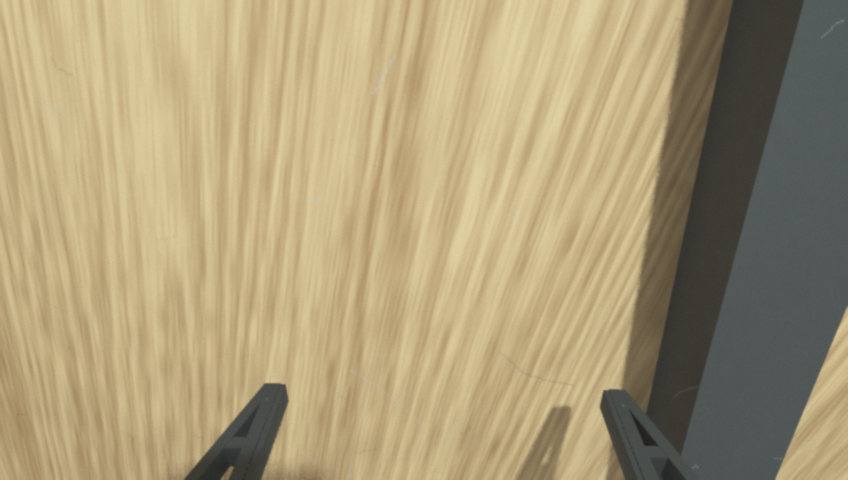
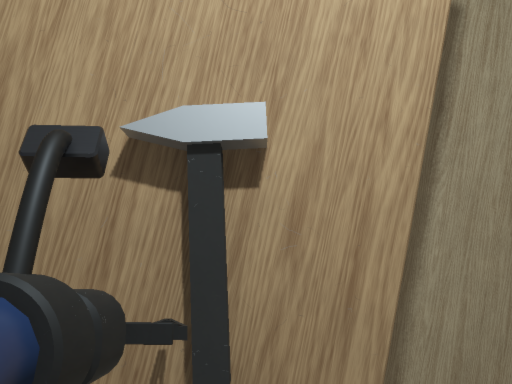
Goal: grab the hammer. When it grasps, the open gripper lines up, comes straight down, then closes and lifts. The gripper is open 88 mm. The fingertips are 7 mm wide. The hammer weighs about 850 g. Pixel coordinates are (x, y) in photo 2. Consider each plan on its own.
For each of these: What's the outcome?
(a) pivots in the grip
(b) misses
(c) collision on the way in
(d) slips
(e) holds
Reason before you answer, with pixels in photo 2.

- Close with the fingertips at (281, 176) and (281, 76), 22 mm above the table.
Way in: clear.
Between the pads: nothing. They close 9 mm to the side of it.
Answer: b

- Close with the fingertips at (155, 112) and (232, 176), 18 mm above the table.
Way in: clear.
The fingers overlap it by 13 mm from their tips.
They meet a corner or a slope.
That's too steep for friction to hold.
Answer: d
